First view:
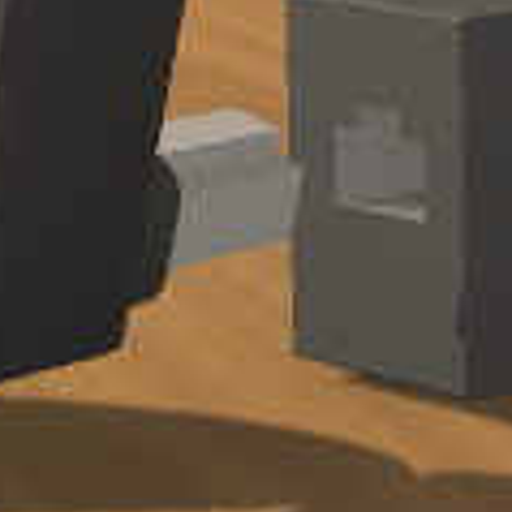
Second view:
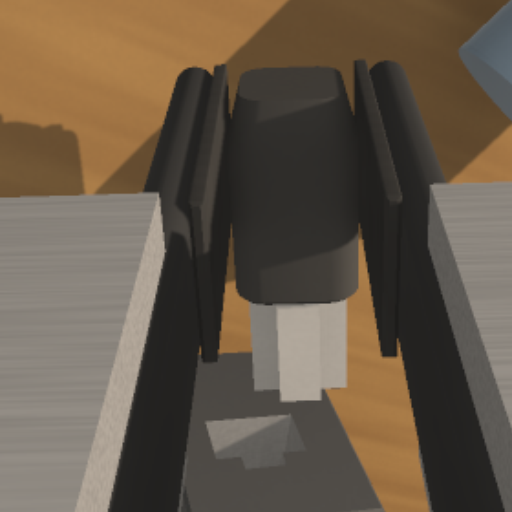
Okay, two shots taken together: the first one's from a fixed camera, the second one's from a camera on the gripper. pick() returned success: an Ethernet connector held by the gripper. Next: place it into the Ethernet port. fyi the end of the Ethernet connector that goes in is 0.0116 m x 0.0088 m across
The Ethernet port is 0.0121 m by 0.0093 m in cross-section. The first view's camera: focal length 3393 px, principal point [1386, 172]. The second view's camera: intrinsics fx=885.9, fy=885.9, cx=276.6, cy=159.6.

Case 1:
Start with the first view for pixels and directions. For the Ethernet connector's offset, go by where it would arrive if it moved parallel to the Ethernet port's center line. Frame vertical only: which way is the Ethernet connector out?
Toward the top

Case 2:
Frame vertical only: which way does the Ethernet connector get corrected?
Toward the bottom

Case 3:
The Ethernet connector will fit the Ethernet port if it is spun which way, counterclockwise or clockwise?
counterclockwise

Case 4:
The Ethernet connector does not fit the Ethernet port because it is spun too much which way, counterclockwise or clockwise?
clockwise

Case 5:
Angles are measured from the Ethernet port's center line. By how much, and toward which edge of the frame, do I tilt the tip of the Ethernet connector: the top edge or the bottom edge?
3° toward the bottom edge

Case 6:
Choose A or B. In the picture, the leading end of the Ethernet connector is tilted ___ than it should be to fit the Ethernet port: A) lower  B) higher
B

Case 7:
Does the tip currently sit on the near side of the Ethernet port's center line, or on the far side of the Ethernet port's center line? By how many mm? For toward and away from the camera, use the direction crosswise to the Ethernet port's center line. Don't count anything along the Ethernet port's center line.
4.5 mm to the far side

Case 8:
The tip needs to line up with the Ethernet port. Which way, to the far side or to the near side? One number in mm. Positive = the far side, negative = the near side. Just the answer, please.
-4.5

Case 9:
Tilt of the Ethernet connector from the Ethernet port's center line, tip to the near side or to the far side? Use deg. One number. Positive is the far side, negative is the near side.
9
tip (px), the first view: [248, 178]
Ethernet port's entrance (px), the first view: [380, 173]
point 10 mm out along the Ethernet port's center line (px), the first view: [283, 188]
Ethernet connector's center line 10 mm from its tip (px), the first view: [159, 197]
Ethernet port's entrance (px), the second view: [255, 435]
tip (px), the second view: [300, 373]
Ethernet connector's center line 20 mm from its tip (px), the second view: [295, 240]
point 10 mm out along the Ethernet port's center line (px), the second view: [264, 374]
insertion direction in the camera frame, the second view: [-0.13, 0.91, 0.40]
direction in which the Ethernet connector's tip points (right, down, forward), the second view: [0.04, 0.90, 0.43]
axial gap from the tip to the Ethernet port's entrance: 9.9 mm
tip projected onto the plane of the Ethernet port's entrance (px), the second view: [289, 434]
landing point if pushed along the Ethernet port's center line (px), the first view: [344, 163]

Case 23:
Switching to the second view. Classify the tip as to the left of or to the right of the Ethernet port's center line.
right

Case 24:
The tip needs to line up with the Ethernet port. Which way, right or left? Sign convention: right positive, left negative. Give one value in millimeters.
-4.5

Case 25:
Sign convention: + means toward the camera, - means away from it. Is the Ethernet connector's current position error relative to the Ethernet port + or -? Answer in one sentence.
The error is -.

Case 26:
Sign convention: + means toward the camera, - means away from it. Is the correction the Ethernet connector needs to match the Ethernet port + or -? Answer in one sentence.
The correction is +.
